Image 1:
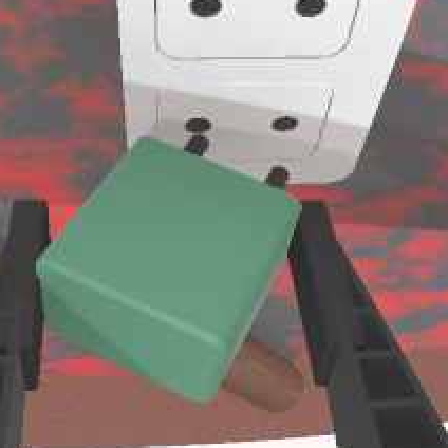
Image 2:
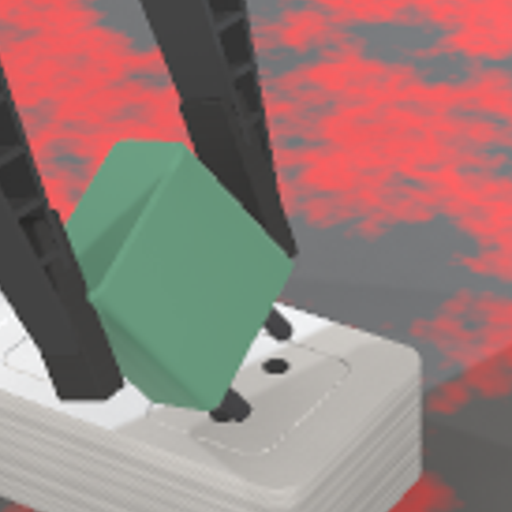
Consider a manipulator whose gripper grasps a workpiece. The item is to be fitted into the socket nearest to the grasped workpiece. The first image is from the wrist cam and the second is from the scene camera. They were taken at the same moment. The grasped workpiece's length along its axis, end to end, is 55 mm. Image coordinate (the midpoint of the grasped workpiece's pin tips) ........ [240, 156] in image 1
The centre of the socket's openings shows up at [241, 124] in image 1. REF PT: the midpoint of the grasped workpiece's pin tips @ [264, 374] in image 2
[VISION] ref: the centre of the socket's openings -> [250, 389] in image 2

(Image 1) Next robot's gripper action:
Tilt the workpiece's tail end 24° right and 23° away from the camera, pivoting on its leading end. Turn it 3° counterclockwise, as seen from its tail end. Shift the workpiece 0.9 mm right and 4.0 mm towards the camera. Then push it straight in.
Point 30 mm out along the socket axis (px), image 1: [253, 250]
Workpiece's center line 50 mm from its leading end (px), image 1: [135, 317]
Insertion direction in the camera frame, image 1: [0.00, -0.87, 0.49]
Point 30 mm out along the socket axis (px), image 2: [243, 265]
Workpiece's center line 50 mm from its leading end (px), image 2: [121, 229]
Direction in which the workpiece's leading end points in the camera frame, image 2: [0.49, 0.60, 0.64]
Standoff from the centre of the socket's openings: 5.6 mm
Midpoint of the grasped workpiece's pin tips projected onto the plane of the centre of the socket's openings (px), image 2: [266, 396]
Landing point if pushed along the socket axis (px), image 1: [238, 135]
